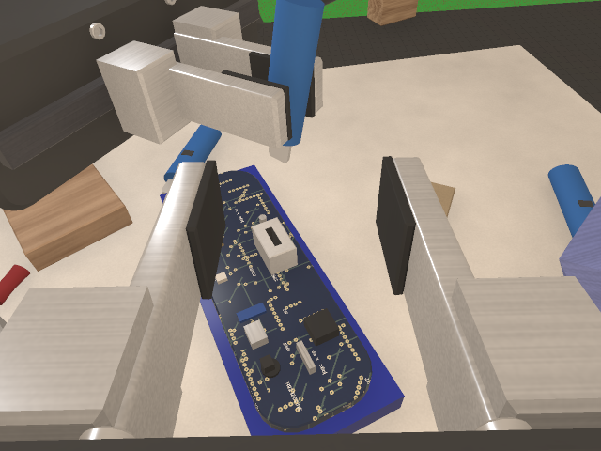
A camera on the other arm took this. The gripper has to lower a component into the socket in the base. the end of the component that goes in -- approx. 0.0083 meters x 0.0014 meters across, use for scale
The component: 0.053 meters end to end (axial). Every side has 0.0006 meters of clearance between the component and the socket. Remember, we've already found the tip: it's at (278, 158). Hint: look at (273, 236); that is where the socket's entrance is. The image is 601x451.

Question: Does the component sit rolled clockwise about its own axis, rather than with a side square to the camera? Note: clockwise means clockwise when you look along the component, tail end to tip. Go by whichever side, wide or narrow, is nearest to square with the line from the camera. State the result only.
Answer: yes
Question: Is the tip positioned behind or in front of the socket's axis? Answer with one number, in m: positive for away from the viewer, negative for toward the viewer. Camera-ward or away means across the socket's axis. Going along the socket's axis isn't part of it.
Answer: 0.0123
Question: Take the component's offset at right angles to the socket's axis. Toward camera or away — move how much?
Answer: 12.3 mm toward the camera.
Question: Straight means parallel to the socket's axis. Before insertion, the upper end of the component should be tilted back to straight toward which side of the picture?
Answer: Left
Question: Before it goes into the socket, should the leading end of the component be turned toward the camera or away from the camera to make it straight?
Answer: away
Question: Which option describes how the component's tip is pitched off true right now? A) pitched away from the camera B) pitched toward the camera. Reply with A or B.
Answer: B
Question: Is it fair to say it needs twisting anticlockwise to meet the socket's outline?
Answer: No
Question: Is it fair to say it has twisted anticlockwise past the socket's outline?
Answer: Yes
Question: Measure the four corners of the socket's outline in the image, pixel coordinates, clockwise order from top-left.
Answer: (265, 229), (271, 227), (281, 243), (275, 246)
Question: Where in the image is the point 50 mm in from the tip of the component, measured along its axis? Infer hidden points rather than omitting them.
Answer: (299, 9)
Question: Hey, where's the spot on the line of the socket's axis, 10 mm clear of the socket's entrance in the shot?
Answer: (271, 218)
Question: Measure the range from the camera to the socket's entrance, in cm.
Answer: 16.7 cm
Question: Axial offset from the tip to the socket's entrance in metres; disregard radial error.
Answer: 0.0270 m
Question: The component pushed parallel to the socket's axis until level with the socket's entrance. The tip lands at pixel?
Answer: (282, 212)
